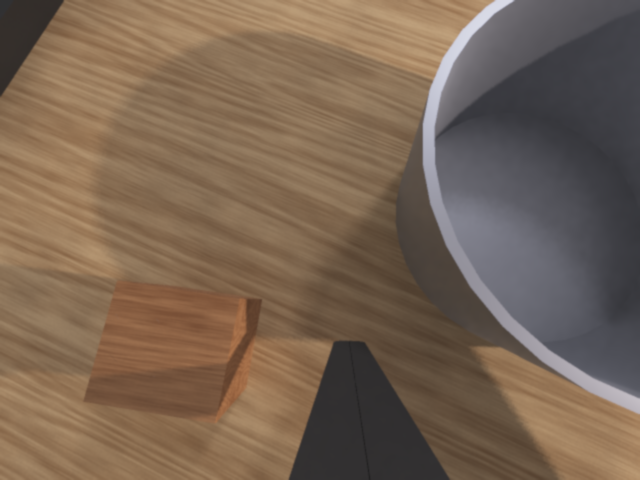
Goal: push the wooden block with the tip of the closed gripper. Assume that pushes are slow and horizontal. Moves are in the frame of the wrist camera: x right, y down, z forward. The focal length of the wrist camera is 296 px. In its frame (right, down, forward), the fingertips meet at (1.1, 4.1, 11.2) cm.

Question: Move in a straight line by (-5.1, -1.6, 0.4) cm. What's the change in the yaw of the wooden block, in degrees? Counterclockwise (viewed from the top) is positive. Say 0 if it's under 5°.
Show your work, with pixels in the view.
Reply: The push goes from (348, 347) to (216, 303).
In the view, it goes mostly left.
The center of mass is at (189, 340). Projected to the push's height, it's at (177, 344).
The push's line passes above the center of mass.
Pushing left, above the center of mass, turns it counterclockwise.
Answer: 17

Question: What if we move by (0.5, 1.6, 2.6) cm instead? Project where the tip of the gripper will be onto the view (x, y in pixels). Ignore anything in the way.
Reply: (354, 360)
